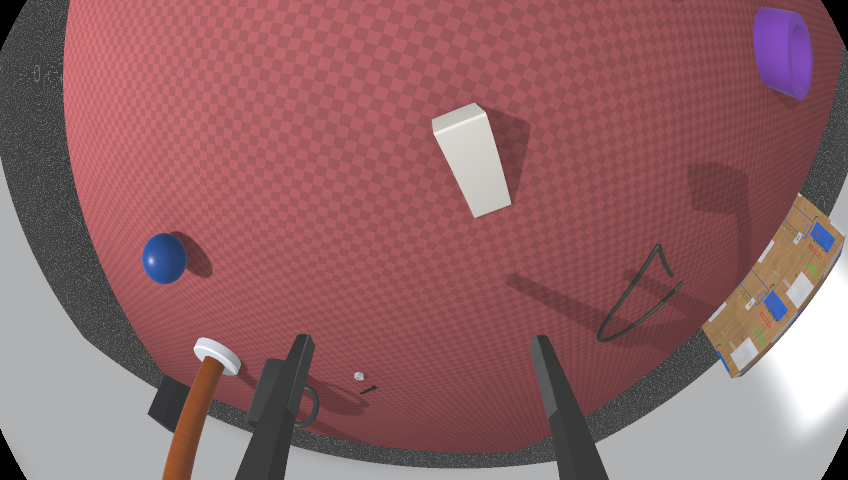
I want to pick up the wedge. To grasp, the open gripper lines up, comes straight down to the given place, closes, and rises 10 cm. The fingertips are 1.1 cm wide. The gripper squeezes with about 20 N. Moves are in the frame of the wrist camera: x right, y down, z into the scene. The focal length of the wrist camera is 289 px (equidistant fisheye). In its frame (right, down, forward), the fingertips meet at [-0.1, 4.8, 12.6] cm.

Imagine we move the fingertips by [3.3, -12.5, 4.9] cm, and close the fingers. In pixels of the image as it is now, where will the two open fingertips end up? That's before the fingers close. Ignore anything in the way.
[392, 120] and [548, 128]

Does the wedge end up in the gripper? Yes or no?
Yes
